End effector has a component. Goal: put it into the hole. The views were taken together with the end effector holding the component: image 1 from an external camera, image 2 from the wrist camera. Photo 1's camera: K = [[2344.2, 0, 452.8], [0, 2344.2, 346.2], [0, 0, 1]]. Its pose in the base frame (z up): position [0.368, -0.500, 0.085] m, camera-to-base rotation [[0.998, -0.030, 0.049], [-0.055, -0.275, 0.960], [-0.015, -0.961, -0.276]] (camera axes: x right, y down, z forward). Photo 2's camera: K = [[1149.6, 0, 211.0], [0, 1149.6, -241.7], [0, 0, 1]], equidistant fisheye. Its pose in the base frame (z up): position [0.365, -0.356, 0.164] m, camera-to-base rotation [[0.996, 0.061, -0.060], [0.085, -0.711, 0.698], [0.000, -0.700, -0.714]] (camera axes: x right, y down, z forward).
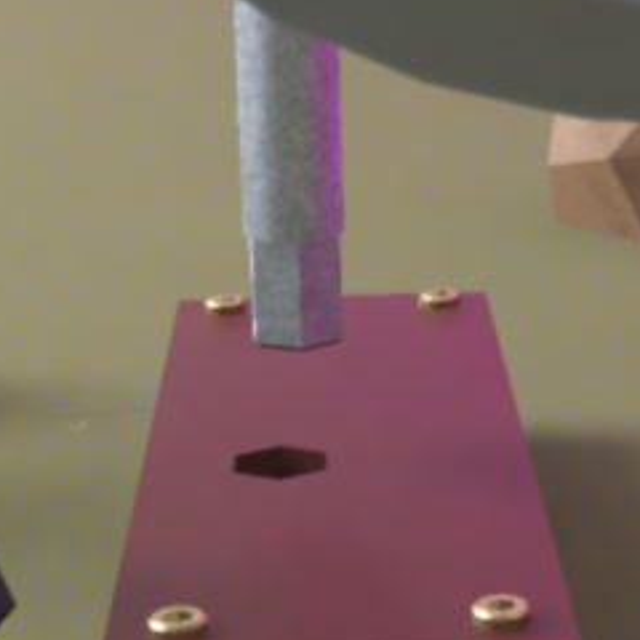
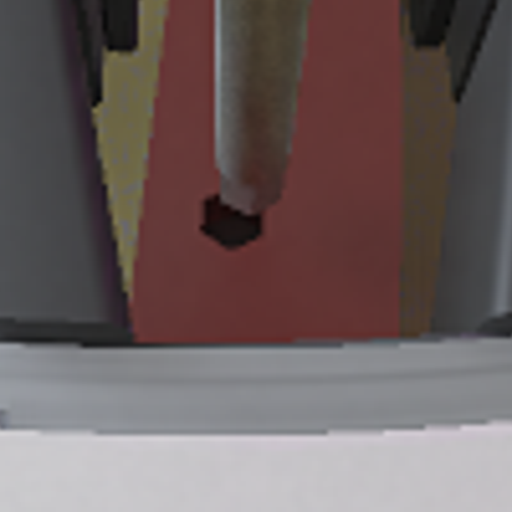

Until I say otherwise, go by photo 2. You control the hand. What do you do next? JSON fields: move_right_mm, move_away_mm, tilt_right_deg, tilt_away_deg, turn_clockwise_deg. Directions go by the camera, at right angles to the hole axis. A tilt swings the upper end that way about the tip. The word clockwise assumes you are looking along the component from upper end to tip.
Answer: {"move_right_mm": -2.0, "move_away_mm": 0.0, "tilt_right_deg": 0, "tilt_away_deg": 0, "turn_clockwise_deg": 5}
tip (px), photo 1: [298, 339]
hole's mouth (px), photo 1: [280, 462]
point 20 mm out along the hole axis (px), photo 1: [272, 247]
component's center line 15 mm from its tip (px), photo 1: [292, 174]
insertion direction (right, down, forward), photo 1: [0.02, 0.96, 0.28]
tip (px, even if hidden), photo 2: [250, 186]
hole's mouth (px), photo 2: [233, 218]
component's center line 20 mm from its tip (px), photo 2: [255, 116]
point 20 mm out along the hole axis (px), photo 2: [235, 157]
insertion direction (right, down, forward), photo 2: [0.00, 0.70, 0.71]
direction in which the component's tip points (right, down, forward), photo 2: [0.00, 0.70, 0.71]
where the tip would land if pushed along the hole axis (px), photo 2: [247, 219]
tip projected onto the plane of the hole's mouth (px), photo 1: [302, 461]
